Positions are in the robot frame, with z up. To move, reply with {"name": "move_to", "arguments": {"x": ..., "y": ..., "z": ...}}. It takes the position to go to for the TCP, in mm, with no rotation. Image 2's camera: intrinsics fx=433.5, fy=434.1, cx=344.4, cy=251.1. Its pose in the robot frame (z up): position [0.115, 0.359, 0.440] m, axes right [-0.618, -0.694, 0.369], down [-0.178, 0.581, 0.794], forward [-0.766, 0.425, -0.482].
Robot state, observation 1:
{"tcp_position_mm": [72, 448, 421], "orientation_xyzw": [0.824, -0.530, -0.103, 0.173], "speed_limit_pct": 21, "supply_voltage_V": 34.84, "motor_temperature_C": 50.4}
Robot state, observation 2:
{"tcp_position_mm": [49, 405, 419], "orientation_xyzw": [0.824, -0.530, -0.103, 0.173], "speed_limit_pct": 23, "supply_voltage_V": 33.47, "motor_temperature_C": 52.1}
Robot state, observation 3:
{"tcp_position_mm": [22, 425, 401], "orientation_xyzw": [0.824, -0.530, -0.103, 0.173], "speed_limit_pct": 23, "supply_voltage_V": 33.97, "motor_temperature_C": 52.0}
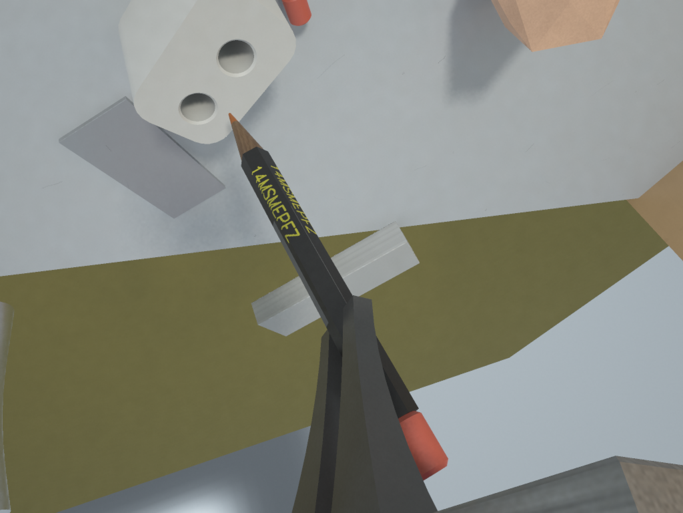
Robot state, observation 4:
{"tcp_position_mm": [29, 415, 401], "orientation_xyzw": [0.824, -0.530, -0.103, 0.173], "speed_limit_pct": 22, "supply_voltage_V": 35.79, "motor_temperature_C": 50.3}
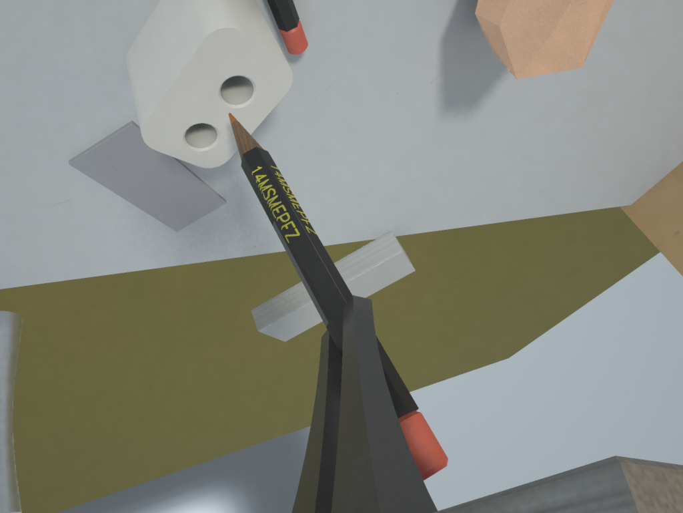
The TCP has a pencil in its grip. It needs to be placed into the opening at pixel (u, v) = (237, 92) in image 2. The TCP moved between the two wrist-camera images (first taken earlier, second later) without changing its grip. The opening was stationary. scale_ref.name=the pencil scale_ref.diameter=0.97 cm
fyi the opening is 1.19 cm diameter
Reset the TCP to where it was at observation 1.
{"name": "move_to", "arguments": {"x": 72, "y": 448, "z": 421}}
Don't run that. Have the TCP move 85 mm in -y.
{"name": "move_to", "arguments": {"x": 29, "y": 330, "z": 401}}
